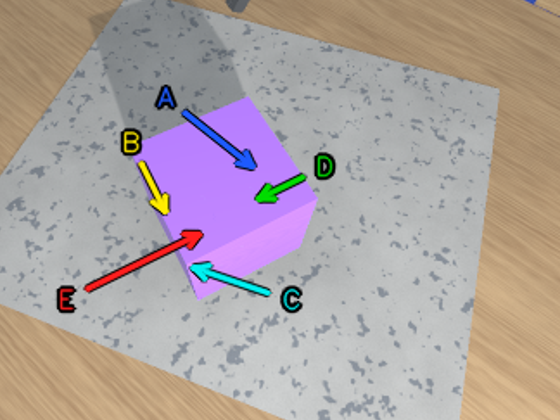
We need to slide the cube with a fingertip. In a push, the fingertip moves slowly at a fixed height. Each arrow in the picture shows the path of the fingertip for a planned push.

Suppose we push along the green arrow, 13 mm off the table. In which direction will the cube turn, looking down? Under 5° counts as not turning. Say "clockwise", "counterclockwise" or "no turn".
no turn

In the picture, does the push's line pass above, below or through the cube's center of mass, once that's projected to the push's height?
Through it

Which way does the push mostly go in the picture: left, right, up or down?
left

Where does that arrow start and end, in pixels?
From (302, 177) to (259, 198)
